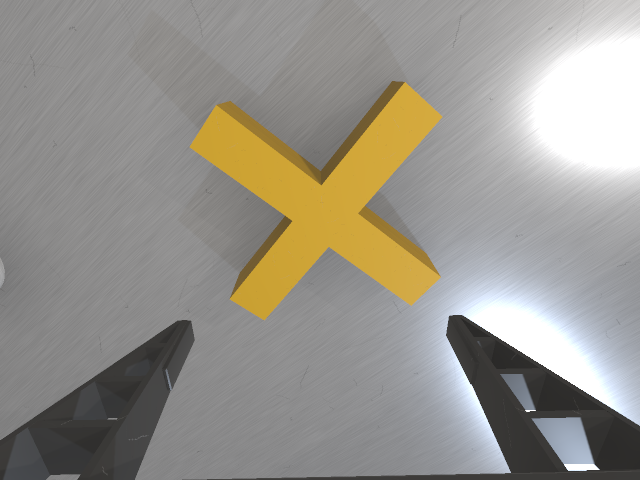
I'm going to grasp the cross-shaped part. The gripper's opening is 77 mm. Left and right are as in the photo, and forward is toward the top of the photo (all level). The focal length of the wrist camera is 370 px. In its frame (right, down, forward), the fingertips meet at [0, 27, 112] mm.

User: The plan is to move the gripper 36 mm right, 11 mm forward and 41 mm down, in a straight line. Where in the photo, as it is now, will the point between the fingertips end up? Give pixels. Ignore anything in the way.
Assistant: [411, 239]

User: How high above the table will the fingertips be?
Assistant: 68 mm

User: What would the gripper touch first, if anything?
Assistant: Nothing

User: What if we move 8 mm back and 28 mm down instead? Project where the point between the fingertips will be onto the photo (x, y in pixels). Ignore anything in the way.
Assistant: [319, 299]

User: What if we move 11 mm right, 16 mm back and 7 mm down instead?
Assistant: [352, 352]

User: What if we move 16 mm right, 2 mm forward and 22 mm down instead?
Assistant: [364, 284]

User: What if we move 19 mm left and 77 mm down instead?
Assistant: [280, 230]
